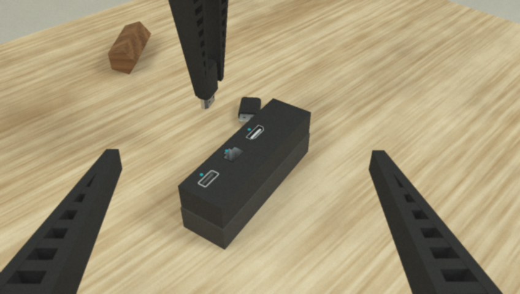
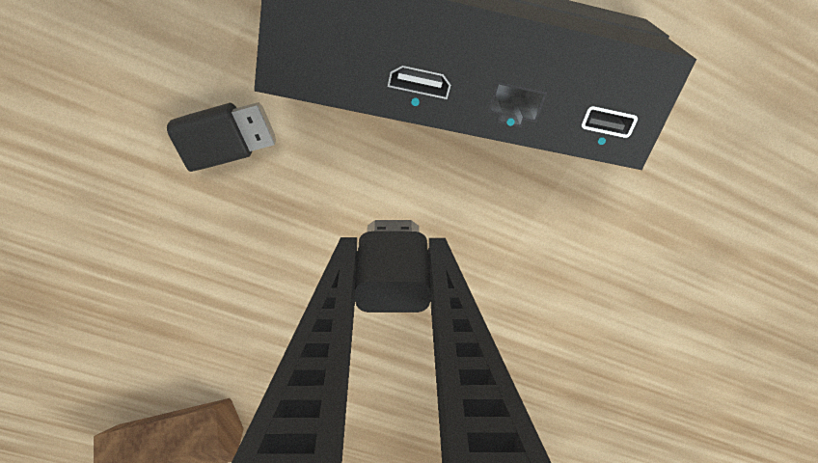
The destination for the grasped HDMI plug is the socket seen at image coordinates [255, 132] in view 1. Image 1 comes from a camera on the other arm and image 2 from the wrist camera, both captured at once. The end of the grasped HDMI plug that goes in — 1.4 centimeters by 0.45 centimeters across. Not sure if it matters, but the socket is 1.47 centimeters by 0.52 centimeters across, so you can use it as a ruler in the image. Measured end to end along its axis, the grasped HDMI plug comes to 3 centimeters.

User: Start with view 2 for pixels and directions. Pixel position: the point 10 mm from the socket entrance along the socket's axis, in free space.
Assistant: (421, 96)
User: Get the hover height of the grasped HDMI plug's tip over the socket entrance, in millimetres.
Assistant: 9 mm
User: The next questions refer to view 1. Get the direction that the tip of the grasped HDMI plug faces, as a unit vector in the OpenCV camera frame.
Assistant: [0.00, 0.75, 0.66]
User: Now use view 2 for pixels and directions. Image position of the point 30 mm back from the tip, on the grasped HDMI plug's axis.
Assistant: (392, 297)
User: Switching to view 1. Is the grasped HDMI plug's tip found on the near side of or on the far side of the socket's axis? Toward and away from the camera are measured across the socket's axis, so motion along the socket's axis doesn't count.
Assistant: far side
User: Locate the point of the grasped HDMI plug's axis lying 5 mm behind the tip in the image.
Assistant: (208, 97)
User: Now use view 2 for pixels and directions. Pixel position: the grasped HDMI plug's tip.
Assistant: (393, 226)
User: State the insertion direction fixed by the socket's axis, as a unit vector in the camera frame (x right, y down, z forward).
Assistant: [-0.02, -0.56, 0.83]
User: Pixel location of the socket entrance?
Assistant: (420, 81)
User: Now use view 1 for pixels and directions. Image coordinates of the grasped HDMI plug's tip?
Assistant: (208, 103)
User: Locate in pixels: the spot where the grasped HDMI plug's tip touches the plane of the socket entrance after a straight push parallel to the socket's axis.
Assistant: (209, 114)
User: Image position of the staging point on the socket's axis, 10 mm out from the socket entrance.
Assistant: (255, 120)
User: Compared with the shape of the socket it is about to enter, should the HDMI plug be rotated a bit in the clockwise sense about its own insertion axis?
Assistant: Yes
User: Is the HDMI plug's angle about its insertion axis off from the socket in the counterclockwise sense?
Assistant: Yes.
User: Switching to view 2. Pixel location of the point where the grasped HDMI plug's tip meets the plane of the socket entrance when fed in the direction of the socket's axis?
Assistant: (393, 208)
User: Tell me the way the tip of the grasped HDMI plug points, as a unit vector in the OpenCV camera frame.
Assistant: [-0.02, -0.56, 0.83]
